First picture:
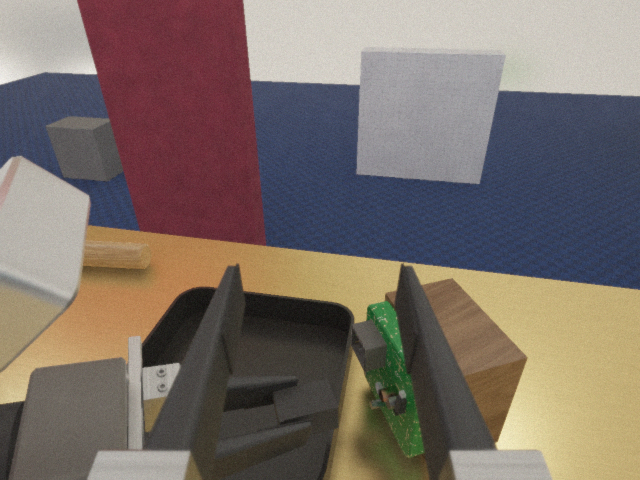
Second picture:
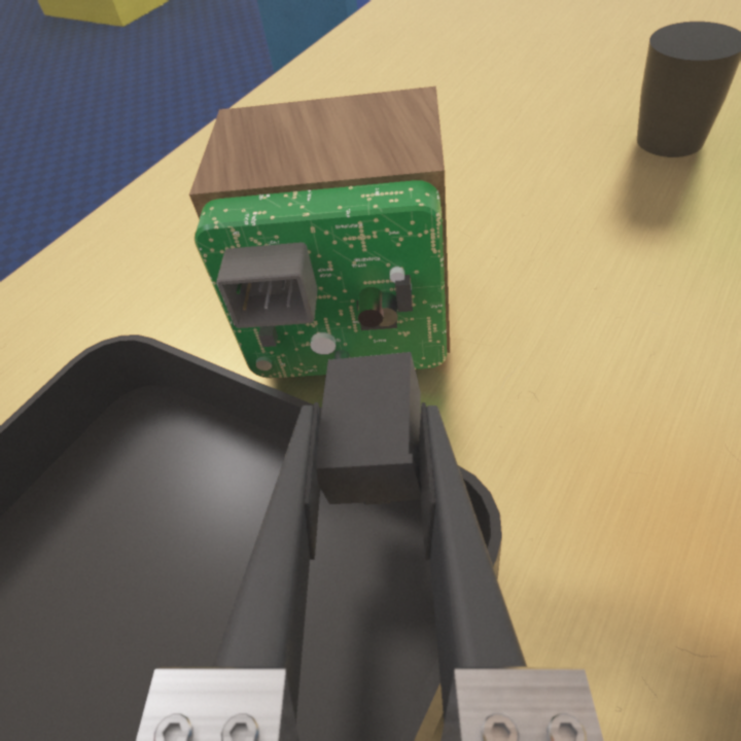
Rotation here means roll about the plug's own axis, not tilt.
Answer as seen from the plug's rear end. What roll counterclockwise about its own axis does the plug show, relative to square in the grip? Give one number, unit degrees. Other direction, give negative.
12
